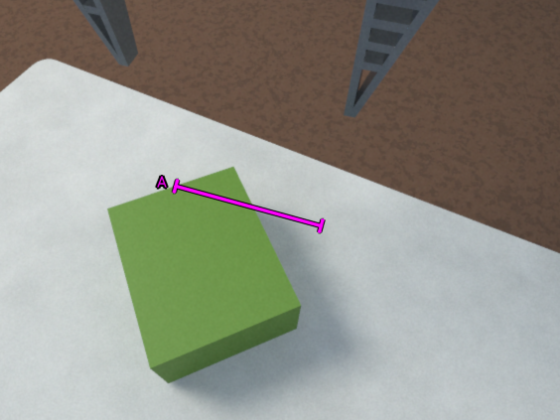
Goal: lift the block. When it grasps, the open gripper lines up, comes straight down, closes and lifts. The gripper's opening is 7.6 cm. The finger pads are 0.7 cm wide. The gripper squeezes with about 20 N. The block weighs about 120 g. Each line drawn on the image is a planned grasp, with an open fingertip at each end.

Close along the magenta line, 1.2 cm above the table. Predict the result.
It slips out as the fingers close.
